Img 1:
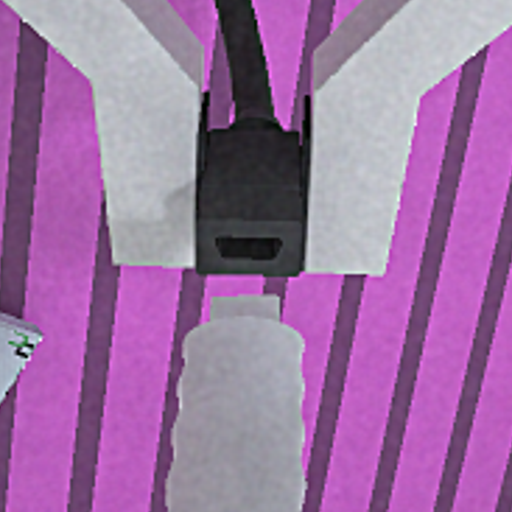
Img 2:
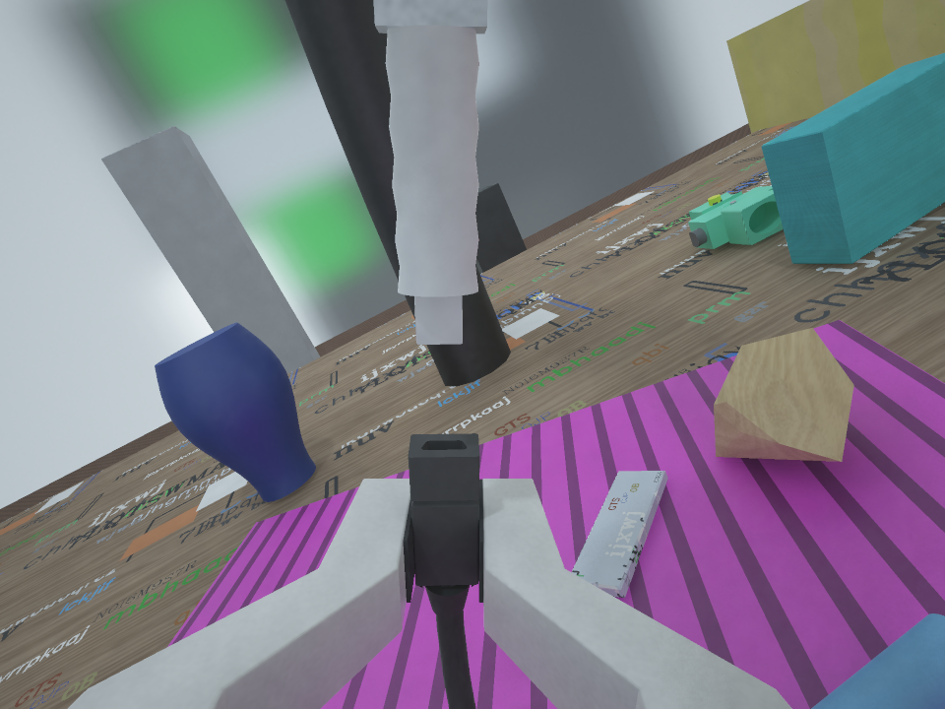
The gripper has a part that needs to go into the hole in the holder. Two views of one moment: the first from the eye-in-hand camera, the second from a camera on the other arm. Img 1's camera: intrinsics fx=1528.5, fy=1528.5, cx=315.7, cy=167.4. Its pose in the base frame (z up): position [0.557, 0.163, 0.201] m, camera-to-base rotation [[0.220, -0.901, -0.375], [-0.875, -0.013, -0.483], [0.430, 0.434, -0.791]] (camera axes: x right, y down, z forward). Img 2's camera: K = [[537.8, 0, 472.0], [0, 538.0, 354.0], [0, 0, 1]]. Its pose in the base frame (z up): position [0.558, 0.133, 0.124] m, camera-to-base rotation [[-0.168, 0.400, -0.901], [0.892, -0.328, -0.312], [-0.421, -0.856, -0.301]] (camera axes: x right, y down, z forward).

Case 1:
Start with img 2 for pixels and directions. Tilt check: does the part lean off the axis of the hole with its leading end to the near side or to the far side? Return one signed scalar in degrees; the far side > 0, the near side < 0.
-3

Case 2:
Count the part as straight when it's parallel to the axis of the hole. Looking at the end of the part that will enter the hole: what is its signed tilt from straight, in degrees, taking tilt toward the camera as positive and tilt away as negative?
3°

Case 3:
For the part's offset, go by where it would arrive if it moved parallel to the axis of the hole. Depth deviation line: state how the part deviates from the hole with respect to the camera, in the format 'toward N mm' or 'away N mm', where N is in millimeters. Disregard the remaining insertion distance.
toward 2.8 mm

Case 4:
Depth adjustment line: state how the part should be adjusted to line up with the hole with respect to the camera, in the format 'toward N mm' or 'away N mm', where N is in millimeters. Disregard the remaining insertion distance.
away 2.8 mm

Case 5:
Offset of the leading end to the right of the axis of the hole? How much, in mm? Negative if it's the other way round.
-0.3

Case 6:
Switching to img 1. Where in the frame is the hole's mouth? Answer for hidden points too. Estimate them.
(248, 248)

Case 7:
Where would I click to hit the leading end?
(245, 303)

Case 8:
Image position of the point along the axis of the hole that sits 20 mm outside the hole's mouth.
(241, 357)

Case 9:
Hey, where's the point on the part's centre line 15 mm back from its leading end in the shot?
(239, 412)

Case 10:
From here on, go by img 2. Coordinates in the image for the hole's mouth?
(444, 445)

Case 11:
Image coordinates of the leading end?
(439, 342)

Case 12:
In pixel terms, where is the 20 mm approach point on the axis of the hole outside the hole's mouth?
(440, 304)

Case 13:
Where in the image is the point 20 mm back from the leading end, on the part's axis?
(435, 161)

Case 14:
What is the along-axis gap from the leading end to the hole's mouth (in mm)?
16.4

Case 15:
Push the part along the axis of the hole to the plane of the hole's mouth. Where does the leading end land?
(442, 457)

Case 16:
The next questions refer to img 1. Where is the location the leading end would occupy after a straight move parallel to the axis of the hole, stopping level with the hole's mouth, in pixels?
(250, 219)
